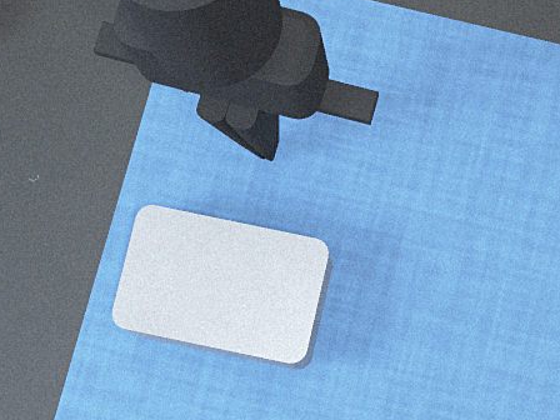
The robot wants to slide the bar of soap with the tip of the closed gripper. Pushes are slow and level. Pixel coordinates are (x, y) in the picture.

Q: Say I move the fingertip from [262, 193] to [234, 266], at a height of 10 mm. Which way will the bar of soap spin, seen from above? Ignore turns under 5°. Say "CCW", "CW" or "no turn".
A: no turn

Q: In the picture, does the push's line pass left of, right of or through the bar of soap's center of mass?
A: Through it

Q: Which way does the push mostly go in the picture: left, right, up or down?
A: down
